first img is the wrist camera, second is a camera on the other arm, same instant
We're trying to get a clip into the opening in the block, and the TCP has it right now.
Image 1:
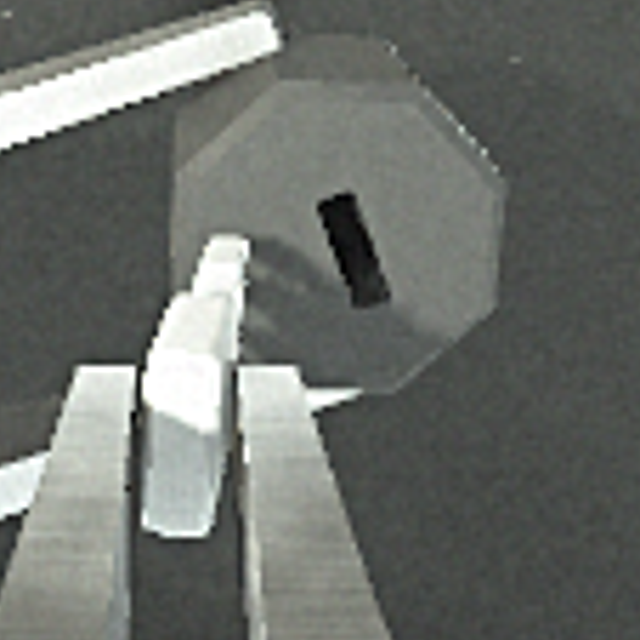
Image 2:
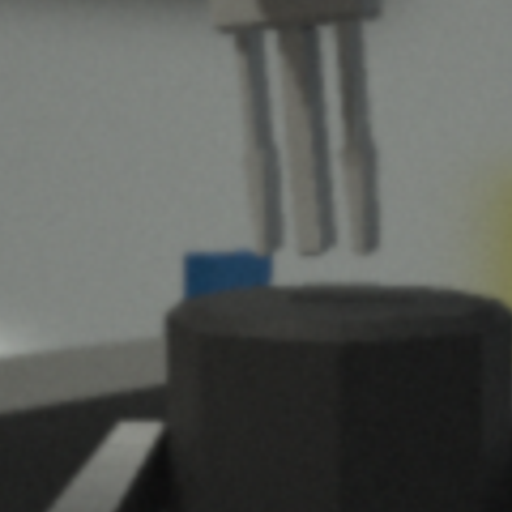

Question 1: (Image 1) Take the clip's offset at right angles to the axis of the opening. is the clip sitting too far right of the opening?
no

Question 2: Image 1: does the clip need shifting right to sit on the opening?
yes

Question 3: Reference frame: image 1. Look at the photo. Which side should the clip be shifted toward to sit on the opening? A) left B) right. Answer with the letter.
B

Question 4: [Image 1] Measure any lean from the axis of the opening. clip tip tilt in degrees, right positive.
8

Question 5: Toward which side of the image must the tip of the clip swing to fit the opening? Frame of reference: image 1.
Left

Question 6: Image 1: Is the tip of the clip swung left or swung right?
It's swung right.

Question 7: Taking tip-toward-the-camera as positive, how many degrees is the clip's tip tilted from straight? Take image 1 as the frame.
-4 degrees

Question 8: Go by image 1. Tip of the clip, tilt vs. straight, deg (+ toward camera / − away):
-4°

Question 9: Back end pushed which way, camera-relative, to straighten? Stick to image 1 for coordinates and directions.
Away from the camera.

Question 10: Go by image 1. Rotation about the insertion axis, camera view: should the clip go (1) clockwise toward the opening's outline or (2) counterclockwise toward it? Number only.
2
